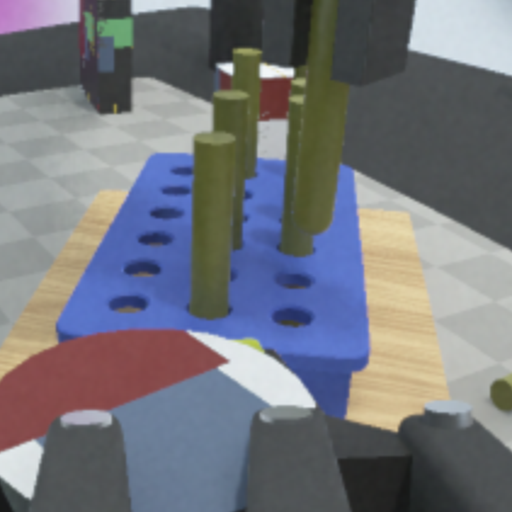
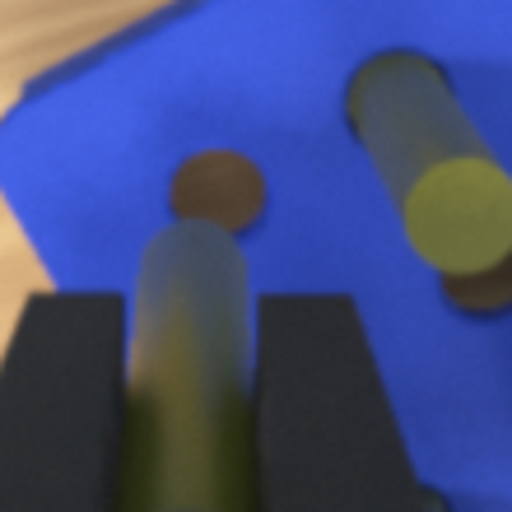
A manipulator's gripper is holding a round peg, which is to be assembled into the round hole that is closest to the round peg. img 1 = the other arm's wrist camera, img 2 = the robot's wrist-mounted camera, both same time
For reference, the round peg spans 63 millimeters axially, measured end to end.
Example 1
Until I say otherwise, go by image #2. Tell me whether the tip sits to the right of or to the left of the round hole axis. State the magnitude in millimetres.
left, 2.9 mm

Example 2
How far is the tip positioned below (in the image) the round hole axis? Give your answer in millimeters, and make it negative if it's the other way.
-0.2

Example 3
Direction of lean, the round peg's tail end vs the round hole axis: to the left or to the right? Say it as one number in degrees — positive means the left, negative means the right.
2

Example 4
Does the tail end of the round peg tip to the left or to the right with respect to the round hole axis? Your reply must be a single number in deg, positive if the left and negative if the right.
2

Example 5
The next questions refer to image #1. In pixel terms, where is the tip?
x=310, y=233

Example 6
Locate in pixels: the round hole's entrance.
x=291, y=315

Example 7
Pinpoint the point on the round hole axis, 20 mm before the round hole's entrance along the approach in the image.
x=298, y=231

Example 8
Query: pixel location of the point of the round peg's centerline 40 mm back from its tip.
x=331, y=44

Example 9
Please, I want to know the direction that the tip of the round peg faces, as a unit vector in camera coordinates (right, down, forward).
[-0.04, 0.84, 0.55]

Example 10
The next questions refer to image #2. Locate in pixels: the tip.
x=193, y=258

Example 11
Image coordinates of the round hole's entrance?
x=218, y=198

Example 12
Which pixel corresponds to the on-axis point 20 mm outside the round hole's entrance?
x=228, y=259

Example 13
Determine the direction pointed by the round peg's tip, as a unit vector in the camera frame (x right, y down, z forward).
[0.04, -0.24, 0.97]

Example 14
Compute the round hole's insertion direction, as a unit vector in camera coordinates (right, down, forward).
[0.01, -0.24, 0.97]

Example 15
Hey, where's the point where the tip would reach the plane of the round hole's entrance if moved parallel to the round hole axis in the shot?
x=186, y=196

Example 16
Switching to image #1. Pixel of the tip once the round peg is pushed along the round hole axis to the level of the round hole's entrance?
x=302, y=319
